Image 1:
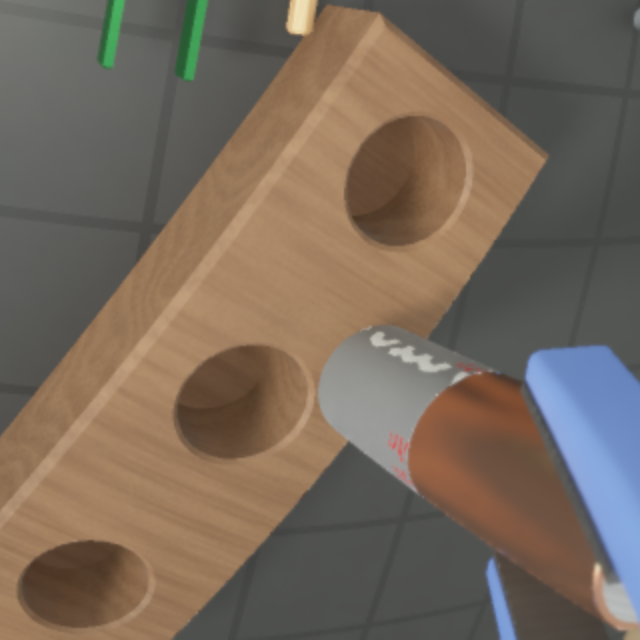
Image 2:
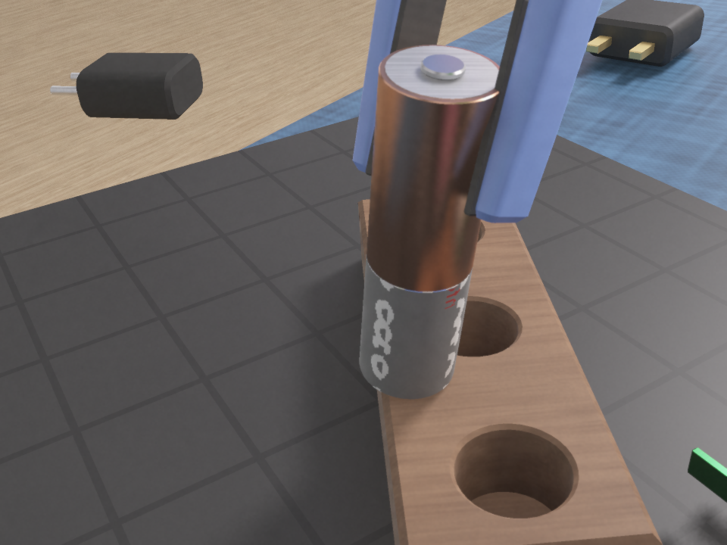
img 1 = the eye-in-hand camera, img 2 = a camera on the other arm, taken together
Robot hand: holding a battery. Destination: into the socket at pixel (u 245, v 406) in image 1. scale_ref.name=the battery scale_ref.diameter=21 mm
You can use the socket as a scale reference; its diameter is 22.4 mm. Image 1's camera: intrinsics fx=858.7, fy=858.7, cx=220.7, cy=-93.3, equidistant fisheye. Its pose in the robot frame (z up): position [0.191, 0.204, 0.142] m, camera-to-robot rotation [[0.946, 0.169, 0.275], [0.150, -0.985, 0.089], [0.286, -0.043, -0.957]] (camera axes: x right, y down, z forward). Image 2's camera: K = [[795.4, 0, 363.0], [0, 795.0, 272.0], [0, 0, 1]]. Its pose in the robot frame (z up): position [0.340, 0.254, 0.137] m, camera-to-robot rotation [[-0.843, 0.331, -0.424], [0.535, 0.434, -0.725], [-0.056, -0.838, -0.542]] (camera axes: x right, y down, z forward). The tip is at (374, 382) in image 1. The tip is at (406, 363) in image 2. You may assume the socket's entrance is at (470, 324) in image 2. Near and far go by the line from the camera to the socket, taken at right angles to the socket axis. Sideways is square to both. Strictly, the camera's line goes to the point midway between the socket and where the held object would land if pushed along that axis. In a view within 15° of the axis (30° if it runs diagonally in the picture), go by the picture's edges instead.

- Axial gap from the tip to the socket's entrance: 2 mm
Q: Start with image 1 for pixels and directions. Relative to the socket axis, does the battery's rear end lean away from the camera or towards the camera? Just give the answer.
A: Towards
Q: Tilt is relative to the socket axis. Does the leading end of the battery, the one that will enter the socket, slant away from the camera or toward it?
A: away
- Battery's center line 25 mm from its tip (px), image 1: (452, 428)
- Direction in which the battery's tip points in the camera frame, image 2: [-0.05, 0.76, 0.65]
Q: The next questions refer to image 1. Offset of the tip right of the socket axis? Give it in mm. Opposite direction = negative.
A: 19
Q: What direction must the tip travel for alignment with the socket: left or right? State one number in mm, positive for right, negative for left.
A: -19
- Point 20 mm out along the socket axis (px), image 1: (289, 469)
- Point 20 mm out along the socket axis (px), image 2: (472, 253)
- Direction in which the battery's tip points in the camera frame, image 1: [-0.29, 0.21, 0.93]
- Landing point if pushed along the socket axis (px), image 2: (406, 369)
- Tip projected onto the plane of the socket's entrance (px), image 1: (370, 378)
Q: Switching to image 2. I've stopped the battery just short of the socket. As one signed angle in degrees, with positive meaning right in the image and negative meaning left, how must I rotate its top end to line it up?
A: -7°
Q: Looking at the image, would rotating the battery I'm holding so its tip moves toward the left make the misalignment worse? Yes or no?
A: Yes
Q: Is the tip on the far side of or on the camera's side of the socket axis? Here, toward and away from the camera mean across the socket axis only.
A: Camera's side
